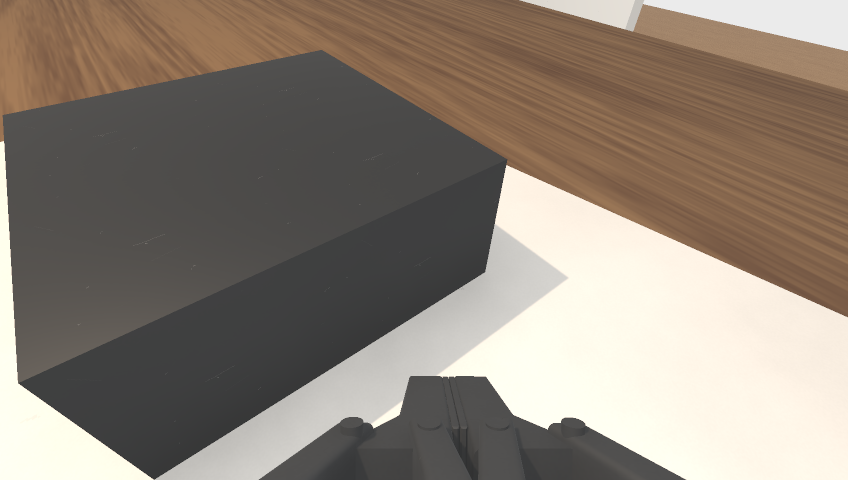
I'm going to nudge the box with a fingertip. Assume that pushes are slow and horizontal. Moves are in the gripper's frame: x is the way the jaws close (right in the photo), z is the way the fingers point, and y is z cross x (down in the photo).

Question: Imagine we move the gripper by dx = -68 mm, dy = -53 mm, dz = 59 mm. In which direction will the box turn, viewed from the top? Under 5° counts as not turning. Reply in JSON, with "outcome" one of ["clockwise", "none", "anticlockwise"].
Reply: {"outcome": "none"}

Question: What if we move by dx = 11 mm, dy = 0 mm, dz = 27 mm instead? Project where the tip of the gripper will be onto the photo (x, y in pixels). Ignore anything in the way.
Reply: (471, 379)

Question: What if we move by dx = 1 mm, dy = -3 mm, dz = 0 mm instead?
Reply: (452, 403)

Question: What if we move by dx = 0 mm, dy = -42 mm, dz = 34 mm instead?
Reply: (441, 258)
